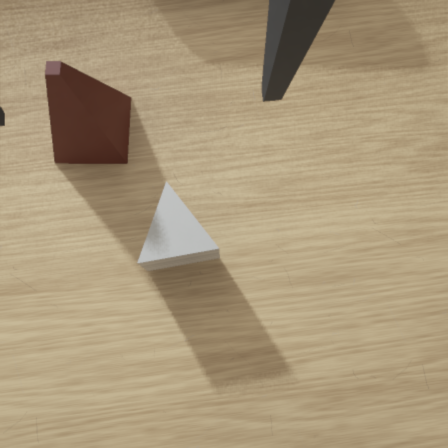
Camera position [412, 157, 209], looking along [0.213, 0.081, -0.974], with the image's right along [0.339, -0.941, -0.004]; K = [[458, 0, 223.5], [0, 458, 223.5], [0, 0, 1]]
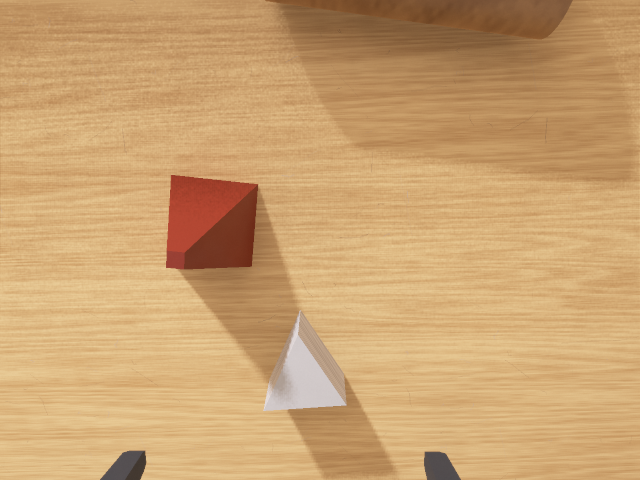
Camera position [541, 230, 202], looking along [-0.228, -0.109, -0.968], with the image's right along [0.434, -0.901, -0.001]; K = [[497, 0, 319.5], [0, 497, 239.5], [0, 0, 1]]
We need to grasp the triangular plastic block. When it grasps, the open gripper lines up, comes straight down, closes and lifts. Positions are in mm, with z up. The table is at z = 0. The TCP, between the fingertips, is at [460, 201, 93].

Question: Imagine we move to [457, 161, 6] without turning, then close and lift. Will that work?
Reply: No

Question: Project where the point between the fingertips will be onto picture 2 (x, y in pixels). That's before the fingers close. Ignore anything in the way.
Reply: [379, 360]

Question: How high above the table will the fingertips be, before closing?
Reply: 6 mm
